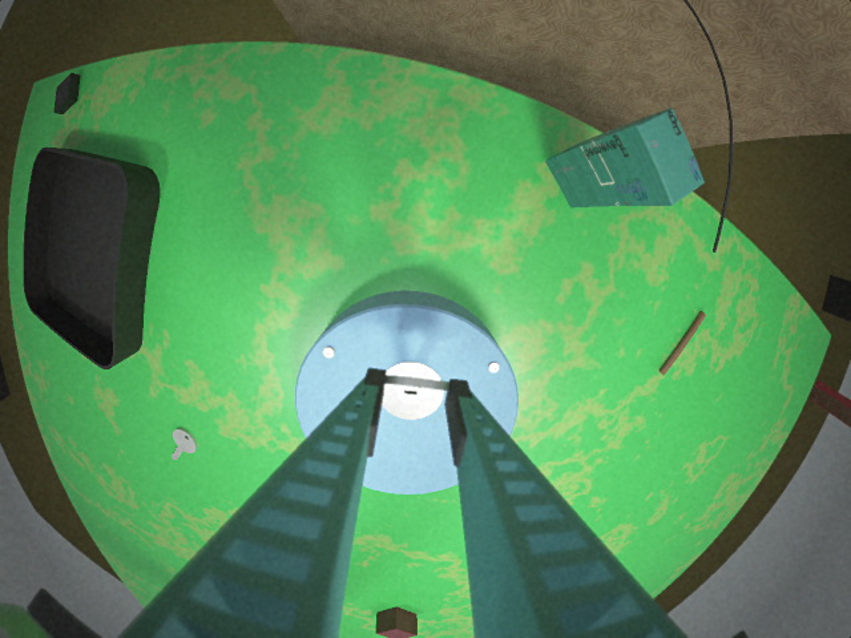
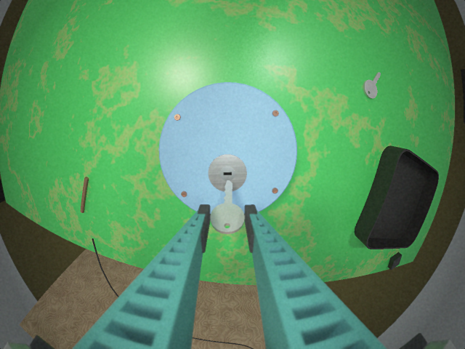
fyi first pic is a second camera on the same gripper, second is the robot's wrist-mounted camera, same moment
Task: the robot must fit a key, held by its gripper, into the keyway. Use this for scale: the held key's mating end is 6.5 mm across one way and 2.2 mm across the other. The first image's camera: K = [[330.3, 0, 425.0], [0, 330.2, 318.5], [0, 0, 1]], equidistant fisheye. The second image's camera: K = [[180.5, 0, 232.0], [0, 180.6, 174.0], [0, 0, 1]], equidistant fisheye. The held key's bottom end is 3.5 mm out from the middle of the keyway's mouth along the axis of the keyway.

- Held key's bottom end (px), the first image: (410, 386)
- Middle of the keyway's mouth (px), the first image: (410, 392)
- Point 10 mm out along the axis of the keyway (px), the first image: (410, 403)
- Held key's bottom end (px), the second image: (228, 181)
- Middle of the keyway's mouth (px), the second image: (227, 173)
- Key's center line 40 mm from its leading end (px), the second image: (227, 226)
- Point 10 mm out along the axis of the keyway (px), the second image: (227, 177)
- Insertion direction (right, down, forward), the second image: [-0.02, -0.25, 0.97]
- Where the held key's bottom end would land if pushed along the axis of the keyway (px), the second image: (228, 180)
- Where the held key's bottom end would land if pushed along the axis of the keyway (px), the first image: (410, 382)

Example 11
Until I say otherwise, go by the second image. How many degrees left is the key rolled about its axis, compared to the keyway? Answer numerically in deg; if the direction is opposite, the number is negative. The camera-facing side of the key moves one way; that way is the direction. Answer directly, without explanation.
-3

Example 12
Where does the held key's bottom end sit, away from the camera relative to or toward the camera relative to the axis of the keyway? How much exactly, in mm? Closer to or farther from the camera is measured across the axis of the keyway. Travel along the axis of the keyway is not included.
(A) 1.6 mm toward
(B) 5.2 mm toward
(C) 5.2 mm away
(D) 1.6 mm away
C

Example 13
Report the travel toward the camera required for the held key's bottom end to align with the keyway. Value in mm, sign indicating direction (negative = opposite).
+5.2

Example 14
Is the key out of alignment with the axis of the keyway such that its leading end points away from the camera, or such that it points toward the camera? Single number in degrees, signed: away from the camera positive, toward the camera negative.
-30

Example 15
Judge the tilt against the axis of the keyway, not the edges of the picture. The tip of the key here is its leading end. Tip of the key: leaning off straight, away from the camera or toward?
Toward

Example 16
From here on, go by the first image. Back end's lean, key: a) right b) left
a

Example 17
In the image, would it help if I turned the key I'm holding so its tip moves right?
Yes

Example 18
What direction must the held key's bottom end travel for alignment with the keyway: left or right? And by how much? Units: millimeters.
Left, 0.1 mm
